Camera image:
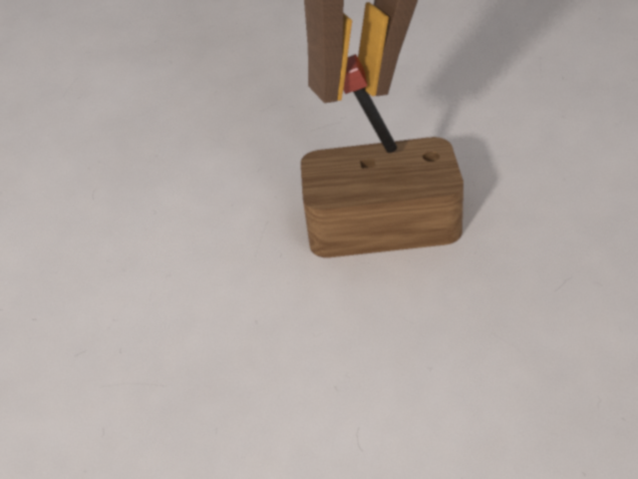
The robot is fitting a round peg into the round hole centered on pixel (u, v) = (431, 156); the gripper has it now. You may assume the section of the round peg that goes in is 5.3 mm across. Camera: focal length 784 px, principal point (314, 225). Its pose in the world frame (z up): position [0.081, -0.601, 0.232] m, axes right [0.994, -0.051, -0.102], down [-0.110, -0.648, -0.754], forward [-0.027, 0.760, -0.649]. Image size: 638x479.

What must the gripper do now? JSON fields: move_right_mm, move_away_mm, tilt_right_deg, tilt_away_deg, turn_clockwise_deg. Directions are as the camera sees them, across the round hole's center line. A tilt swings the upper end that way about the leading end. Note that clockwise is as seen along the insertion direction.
{"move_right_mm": 17.0, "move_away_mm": -1.0, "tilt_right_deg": 18, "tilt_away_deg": 13, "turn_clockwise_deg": 0}

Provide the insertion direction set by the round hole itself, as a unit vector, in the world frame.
[0.00, 0.00, -1.00]

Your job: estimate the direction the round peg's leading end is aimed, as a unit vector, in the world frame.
[0.33, 0.17, -0.93]

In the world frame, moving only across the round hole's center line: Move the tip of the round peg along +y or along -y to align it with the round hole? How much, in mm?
-y, 3.2 mm

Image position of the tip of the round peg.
(391, 148)

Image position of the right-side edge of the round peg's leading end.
(397, 146)

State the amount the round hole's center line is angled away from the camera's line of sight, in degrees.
54°

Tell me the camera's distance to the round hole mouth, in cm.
34.7 cm

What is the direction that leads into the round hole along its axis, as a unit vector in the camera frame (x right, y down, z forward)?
[0.10, 0.75, 0.65]

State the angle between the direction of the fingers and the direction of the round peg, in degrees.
34°

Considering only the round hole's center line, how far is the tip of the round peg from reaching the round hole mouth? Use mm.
4.4 mm

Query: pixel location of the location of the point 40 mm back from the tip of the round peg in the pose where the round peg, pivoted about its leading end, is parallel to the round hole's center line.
(387, 67)

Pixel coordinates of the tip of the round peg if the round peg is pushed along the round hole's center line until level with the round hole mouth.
(391, 156)
